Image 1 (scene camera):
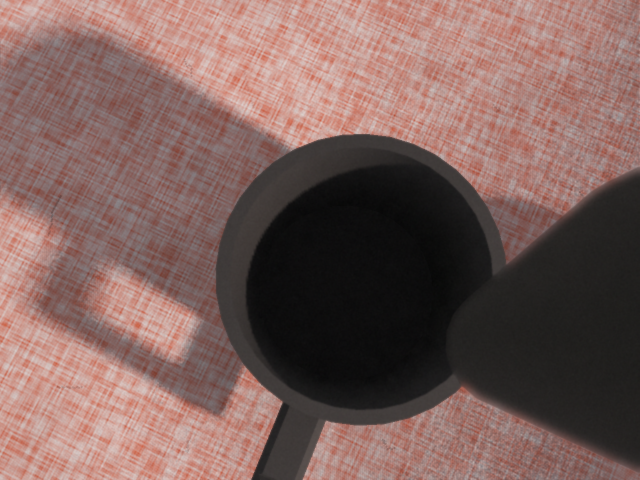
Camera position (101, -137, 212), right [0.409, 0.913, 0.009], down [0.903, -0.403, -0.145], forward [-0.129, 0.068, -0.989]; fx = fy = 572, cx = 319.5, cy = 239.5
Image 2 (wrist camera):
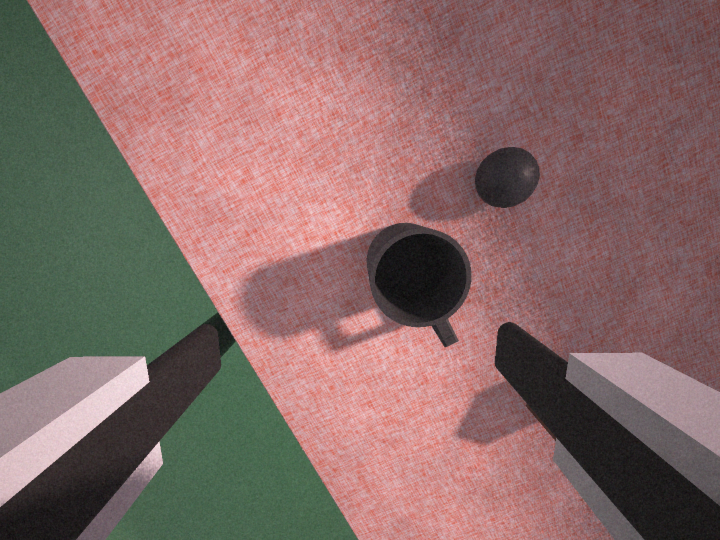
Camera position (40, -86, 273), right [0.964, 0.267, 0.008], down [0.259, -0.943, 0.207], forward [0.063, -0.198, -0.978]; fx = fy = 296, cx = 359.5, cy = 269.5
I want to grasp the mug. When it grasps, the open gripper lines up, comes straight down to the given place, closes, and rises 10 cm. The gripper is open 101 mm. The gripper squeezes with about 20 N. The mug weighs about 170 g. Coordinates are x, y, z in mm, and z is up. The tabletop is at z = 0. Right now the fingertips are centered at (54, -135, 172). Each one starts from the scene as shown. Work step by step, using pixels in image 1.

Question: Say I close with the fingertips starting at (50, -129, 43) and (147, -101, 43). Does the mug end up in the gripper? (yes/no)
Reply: Open fingertips: (269, 157) and (492, 420)
Their height above the table: 43 mm
Way in: clear.
The fingers overlap it by 32 mm from their tips.
Width at the pads: 69 mm
Once gripped, the pads press on it head-on.
Weight: about 170 g
Center of mass: (343, 304), 11 mm horizontally from the middle of where it's gripped
The pads can hold that.
Answer: yes

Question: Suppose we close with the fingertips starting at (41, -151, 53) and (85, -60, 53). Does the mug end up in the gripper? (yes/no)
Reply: Open fingertips: (182, 151) and (533, 162)
Their height above the table: 53 mm
Way in: clear.
The fingers overlap it by 22 mm from their tips.
They meet a corner or a slope.
That's too steep for friction to hold.
Answer: no

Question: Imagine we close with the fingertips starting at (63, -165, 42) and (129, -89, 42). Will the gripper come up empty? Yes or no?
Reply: Open fingertips: (175, 244) and (502, 344)
Their height above the table: 42 mm
Way in: clear.
The fingers overlap it by 33 mm from their tips.
Width at the pads: 69 mm
Once gripped, the pads press on it head-on.
Weight: about 170 g
Center of mass: (343, 304), 3 mm horizontally from the middle of where it's gripped
The pads can hold that.
Answer: No

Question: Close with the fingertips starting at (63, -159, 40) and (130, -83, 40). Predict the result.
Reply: Open fingertips: (197, 238) and (518, 336)
Their height above the table: 40 mm
Way in: clear.
The fingers overlap it by 35 mm from their tips.
Width at the pads: 69 mm
Once gripped, the pads press on it head-on.
Weight: about 170 g
Center of mass: (343, 304), 7 mm horizontally from the middle of where it's gripped
The pads can hold that.
Answer: It's held firmly, and lifts cleanly.
